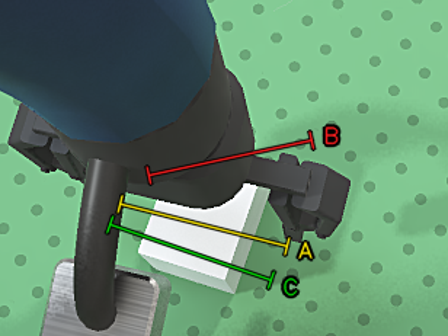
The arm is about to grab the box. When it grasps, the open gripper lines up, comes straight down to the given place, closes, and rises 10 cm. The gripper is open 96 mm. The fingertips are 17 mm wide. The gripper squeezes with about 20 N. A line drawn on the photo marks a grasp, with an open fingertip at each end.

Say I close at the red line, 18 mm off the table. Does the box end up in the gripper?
No
